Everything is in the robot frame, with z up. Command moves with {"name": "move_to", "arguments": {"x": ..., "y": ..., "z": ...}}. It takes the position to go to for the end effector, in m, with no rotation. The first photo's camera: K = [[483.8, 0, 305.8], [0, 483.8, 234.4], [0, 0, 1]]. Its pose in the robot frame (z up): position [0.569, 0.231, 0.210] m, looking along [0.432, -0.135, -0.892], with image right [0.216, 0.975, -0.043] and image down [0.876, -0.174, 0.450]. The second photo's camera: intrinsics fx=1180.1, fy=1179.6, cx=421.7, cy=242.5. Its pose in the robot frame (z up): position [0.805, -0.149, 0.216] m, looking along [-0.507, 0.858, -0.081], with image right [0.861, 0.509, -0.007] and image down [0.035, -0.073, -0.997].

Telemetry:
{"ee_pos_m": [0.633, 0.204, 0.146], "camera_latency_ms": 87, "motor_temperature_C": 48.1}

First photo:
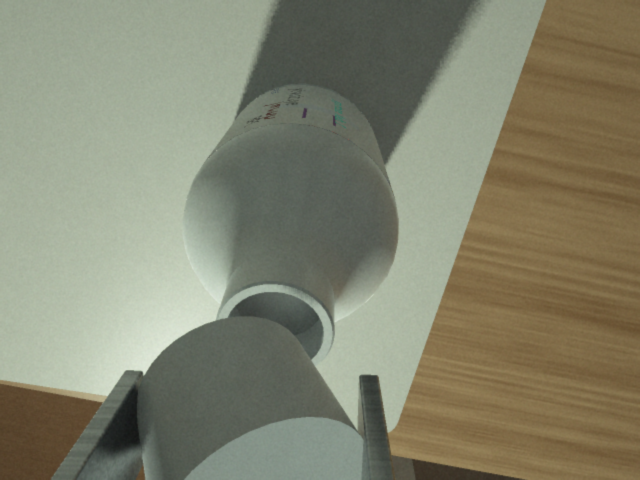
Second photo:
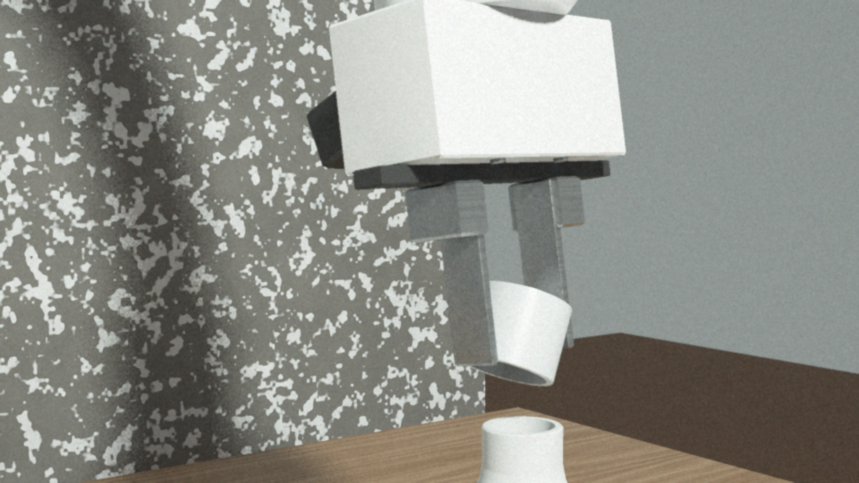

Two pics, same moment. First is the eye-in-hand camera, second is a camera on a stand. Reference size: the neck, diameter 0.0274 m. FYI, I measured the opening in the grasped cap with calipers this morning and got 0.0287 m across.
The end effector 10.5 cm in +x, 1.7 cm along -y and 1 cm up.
{"name": "move_to", "arguments": {"x": 0.738, "y": 0.187, "z": 0.156}}

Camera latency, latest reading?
87 ms

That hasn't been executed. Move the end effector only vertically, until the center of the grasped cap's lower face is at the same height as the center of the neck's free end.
{"name": "move_to", "arguments": {"x": 0.633, "y": 0.204, "z": 0.127}}
